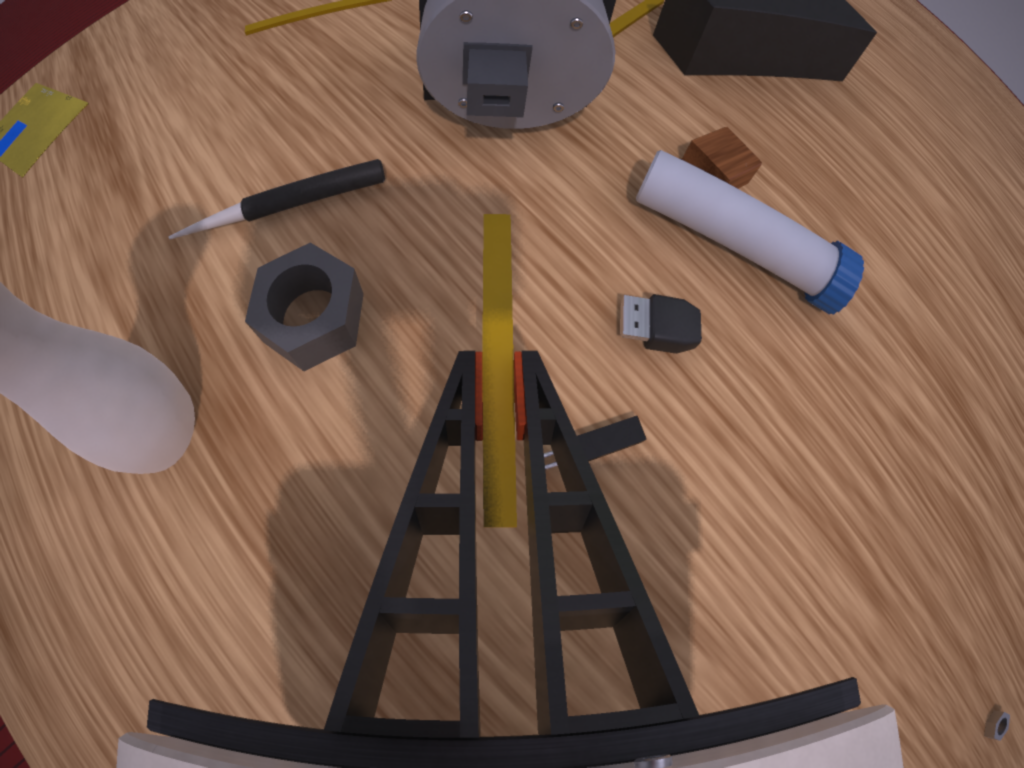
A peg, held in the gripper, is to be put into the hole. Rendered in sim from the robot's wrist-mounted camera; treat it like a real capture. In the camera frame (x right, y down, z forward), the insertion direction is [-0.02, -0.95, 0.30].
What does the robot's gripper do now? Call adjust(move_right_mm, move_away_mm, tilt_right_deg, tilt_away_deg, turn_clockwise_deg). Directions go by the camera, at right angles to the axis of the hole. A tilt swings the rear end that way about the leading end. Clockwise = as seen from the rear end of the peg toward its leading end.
adjust(0.0, -1.6, 0, 1, 2)
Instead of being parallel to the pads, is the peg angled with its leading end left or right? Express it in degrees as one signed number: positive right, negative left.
0.2
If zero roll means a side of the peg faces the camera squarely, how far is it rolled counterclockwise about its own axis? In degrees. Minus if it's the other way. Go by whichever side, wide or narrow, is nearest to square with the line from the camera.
-1.9
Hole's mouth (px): (496, 100)
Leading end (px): (497, 217)
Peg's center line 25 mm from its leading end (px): (497, 298)
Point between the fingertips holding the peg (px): (498, 360)
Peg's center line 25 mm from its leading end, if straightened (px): (497, 299)
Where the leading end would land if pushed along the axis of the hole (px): (496, 104)
